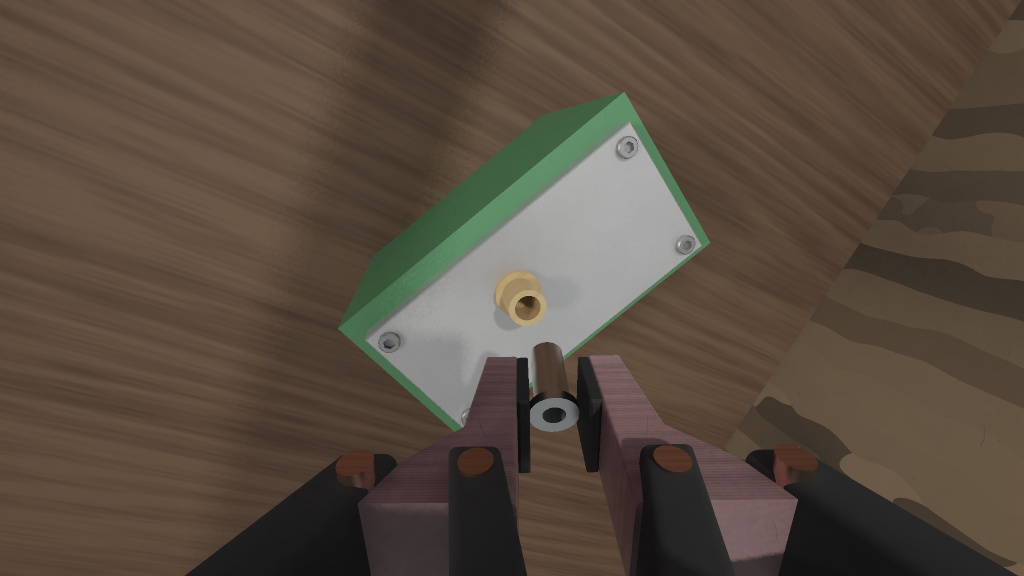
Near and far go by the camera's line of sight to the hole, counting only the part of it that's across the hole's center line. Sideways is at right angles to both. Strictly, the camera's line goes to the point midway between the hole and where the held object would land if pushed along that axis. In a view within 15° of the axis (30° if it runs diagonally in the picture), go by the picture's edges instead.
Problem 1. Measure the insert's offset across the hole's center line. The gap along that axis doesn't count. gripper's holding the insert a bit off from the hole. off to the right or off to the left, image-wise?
to the left
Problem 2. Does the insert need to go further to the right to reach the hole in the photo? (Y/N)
Y
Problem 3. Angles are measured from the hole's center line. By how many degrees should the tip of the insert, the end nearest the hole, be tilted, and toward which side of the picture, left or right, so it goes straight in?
16° to the left
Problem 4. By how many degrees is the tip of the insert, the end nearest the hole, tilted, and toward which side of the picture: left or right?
16° to the right
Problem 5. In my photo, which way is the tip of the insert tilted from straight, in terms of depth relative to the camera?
Toward the camera
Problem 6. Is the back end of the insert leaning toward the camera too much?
No
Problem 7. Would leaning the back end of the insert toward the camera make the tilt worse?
No
